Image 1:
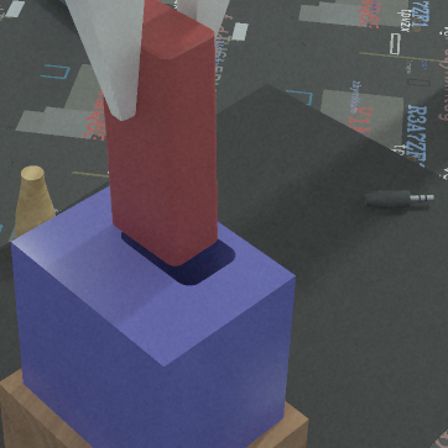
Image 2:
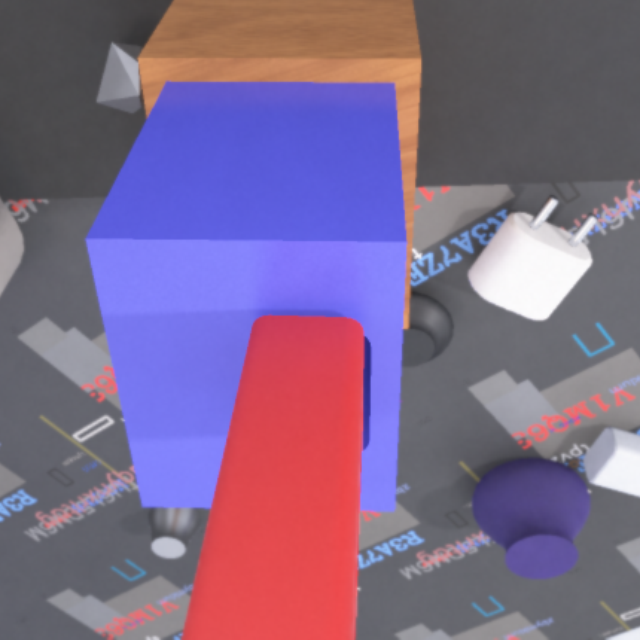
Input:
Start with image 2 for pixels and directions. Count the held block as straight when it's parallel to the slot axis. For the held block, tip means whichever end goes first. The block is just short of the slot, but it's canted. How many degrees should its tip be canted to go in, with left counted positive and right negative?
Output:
+1.5°

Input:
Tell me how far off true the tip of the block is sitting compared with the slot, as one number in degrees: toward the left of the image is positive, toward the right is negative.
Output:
-1.5°

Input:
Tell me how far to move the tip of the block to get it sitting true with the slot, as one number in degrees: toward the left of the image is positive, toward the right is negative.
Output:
1.5°

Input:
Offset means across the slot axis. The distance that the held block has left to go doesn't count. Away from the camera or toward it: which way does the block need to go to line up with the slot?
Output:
away

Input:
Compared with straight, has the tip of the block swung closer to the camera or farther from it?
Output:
farther

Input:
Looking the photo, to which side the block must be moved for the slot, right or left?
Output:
Right

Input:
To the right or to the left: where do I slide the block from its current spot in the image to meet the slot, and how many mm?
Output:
To the right, 0.6 mm

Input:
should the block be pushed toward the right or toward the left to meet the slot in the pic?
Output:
toward the right
